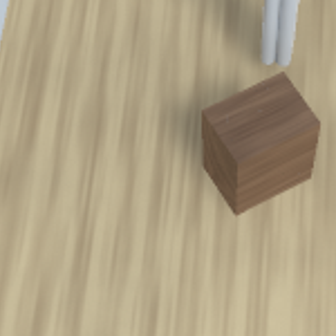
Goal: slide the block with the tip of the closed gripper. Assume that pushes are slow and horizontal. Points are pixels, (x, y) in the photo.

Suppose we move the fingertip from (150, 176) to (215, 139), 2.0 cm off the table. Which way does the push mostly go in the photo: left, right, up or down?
right

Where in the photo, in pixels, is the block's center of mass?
(258, 145)

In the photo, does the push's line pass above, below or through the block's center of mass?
Above it

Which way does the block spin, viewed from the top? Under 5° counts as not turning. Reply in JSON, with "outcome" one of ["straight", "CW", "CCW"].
{"outcome": "CW"}
